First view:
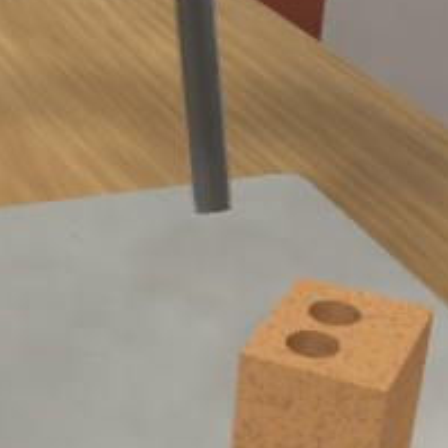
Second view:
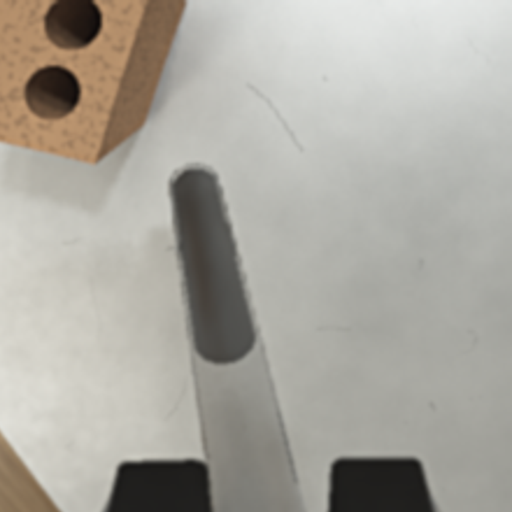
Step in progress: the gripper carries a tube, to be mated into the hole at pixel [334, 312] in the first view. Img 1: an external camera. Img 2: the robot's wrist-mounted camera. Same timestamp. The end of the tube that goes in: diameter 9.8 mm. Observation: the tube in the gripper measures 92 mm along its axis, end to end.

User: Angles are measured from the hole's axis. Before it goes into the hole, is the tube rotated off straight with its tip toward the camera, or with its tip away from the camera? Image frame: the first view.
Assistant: It's rotated with its tip toward the camera.
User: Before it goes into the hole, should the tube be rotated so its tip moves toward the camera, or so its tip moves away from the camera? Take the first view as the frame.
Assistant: It should be rotated so its tip moves away from the camera.
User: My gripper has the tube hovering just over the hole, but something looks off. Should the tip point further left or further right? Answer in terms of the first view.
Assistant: Further left.
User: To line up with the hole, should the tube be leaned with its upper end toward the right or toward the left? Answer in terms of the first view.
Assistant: Its upper end should be leaned toward the right.
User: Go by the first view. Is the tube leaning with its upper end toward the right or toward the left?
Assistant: Its upper end is leaning toward the left.
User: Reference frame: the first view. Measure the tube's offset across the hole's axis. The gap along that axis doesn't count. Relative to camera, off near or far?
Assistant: Far
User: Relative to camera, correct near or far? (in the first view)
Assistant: Near
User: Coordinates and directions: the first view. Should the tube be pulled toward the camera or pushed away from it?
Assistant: pulled
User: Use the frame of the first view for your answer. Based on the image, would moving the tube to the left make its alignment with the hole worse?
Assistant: Yes
